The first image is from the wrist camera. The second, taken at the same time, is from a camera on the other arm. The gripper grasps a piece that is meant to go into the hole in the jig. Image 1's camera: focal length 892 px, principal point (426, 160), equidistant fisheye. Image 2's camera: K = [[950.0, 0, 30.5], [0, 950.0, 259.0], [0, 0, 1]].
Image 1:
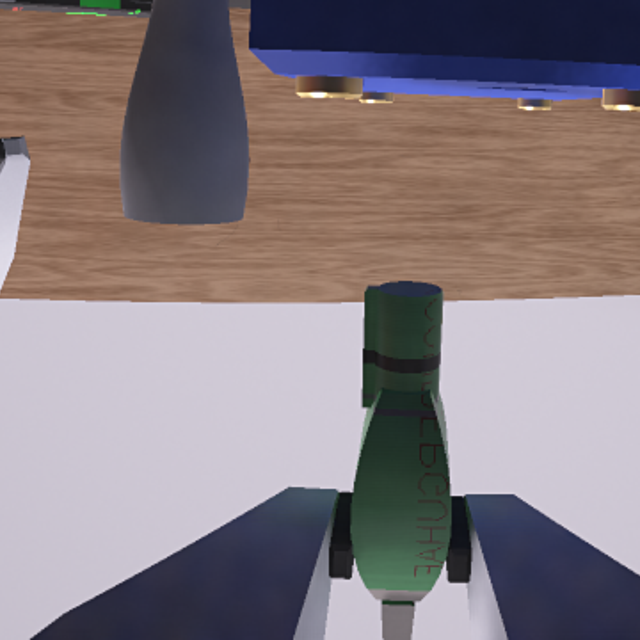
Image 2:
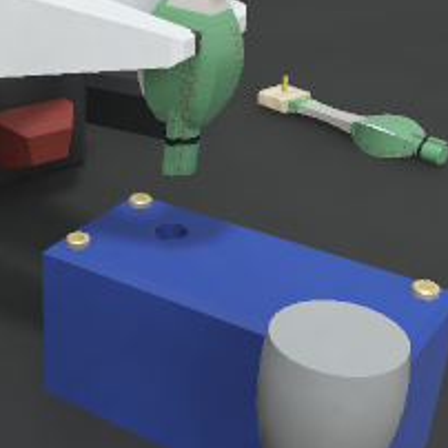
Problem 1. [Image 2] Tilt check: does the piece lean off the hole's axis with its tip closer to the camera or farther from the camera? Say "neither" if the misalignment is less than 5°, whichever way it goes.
neither

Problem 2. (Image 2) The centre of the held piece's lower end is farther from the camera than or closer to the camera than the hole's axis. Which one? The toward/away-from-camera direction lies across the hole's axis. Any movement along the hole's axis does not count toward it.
closer

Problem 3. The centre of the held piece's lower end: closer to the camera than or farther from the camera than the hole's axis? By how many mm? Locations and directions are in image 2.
12.3 mm closer

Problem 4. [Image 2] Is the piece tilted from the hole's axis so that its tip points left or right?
left

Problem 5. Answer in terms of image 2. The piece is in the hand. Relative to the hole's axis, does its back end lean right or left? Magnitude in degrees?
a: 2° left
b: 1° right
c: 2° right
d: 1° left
c

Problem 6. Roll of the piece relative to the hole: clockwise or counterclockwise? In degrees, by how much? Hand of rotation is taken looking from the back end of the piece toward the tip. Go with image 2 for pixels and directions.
0°
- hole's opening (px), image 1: (527, 89)
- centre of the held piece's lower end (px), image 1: (409, 288)
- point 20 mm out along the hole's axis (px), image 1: (517, 301)
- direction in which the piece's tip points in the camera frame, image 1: [0.04, -0.99, -0.10]
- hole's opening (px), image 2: (171, 230)
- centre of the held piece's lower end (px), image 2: (178, 168)
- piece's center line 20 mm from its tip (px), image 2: (188, 71)
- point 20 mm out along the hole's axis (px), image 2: (176, 146)
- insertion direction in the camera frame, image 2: [0.02, 0.87, 0.49]
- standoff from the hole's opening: 20.6 mm
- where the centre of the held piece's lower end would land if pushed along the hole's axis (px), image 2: (173, 258)
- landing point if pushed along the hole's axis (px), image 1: (418, 86)

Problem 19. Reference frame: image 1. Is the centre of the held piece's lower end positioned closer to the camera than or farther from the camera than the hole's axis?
farther

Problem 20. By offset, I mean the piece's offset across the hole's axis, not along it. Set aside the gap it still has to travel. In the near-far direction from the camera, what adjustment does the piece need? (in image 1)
Move it nearer the camera.

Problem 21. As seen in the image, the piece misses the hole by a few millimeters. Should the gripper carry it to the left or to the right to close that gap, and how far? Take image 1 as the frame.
To the right, 10.6 mm

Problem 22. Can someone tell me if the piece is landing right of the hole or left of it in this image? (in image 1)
It's landing left of it.
